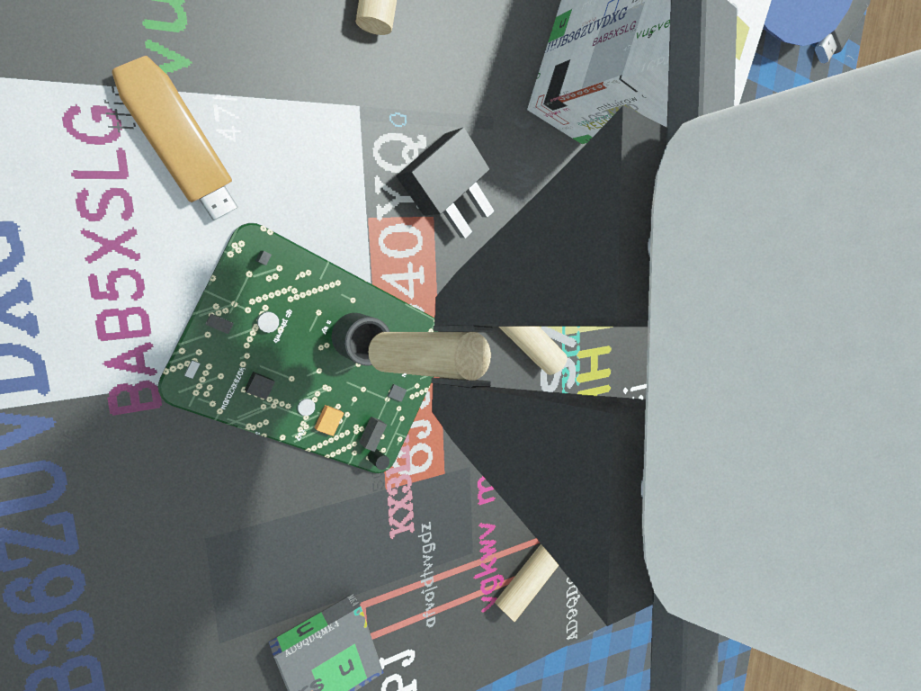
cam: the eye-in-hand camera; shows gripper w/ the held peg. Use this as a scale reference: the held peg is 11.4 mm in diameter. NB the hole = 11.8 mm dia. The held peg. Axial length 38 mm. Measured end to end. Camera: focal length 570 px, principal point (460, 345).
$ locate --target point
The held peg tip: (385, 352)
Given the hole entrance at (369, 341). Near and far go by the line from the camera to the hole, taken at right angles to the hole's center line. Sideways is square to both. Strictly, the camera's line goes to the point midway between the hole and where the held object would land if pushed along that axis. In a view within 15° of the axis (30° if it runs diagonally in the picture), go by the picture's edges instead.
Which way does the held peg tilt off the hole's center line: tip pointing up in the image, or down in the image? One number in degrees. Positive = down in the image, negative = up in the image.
11

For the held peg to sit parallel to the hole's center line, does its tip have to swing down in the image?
no
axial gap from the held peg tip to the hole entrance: 21.3 mm
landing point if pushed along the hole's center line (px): (359, 341)

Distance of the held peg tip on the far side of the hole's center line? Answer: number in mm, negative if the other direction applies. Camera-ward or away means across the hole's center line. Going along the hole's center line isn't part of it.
-3.1

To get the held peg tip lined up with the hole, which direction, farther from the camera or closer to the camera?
farther

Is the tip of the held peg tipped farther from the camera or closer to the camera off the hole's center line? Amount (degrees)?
6 degrees closer

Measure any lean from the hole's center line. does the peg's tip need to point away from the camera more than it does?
yes
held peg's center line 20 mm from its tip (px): (427, 353)
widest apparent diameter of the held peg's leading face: 40 px
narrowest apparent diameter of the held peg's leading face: 34 px
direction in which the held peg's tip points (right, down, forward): [-0.64, -0.02, 0.77]
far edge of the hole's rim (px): (384, 348)
